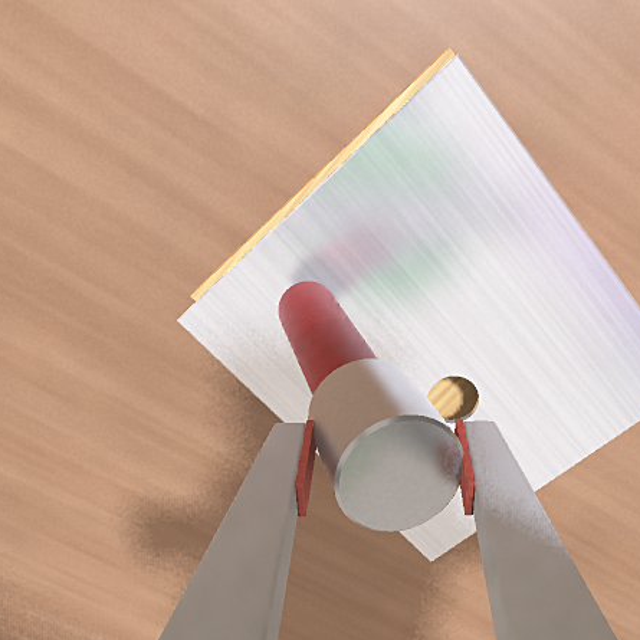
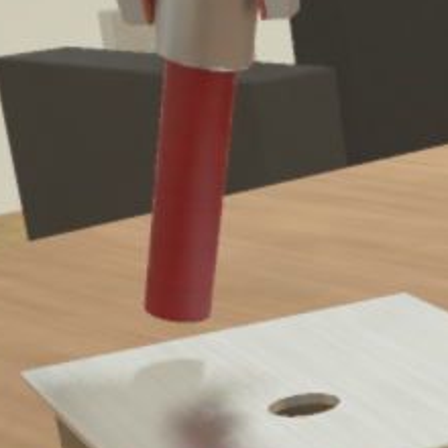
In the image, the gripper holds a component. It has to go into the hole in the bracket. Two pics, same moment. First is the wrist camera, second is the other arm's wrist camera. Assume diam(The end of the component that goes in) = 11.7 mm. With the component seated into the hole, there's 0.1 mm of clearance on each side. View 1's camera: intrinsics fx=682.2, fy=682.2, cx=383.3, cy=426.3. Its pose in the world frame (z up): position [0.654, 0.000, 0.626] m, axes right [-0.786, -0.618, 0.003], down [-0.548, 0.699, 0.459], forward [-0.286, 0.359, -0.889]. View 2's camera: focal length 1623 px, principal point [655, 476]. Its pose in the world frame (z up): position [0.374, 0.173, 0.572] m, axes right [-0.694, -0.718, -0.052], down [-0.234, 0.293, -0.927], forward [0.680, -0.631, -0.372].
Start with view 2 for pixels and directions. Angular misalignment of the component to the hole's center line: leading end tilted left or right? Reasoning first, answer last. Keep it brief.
Leading end at [177, 310]
50 mm back along its center line: [204, 33]
If it were straight, that would be at [129, 24]
The difference has a component of 73.3 px right
At about 6.15 px/mm, that's 73.3 / 6.15 = 11.9 mm
Its rear end leans asin(11.9 / 50) = 14° that way, so its leading end points left
=> Left

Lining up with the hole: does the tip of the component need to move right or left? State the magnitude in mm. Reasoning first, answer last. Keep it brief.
Leading end at [177, 310], hole at [304, 404]
Gap along the axis ≈ 9.6 mm
Pushed straight in, it lands at [185, 360]
Its miss has a component of 109.9 px left
Scale that way ≈ 5.91 px/mm
Offset = 109.9 / 5.91 = 18.6 mm
=> 18.6 mm right

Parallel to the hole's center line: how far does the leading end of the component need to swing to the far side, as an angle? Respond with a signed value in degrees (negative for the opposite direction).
-7

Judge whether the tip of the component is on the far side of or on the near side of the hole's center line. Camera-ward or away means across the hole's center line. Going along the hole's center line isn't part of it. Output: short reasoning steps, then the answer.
View 2: leading end at [177, 310], hole at [304, 404]
View 1: leading end at [307, 309], hole at [453, 400]
Let g be the gap along the axis, d the offset away from view 2's camera, and s the offset to the right in view 2
s ≈ -18.6 mm
In view 2 it looks 19.7 mm out along the axis: 0.95 g + 0.31 d + 0.01 s = 19.7
In view 1 it looks -23.7 mm out along the axis: 0.43 g - 0.89 d - 0.16 s = -23.7
Solving: g = 9.6 mm, d = 34.6 mm
=> Far side
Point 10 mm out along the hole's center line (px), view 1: [457, 419]
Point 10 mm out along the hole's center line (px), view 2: [296, 347]
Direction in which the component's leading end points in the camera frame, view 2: [-0.21, 0.88, 0.41]
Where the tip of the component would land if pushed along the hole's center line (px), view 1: [311, 296]

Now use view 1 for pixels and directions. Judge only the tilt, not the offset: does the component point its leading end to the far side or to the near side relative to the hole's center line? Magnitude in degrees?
1° to the near side

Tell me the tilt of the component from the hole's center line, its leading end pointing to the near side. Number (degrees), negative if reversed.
1

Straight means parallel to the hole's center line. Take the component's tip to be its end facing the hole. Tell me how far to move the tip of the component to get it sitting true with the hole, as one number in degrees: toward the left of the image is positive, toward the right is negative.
-16°

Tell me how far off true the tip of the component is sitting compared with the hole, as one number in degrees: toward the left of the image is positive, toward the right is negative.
16°
